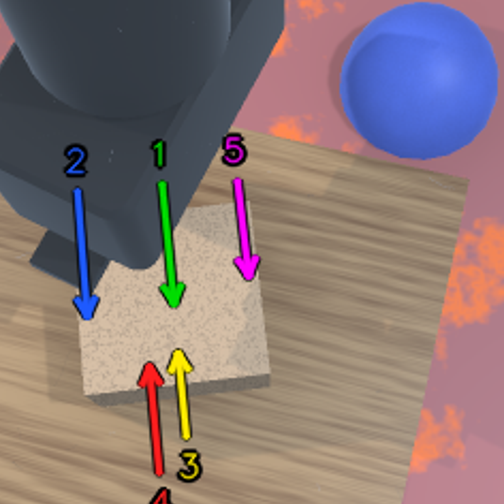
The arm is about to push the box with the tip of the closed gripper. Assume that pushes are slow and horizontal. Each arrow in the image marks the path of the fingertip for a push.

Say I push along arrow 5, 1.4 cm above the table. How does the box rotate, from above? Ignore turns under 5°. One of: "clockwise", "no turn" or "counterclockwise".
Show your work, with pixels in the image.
The push goes from [237, 181] to [248, 276].
In the image, it goes mostly down.
The center of mass is at [173, 306].
The push's line passes right of the center of mass.
Pushing down, right of the center of mass, turns it clockwise.
Answer: clockwise
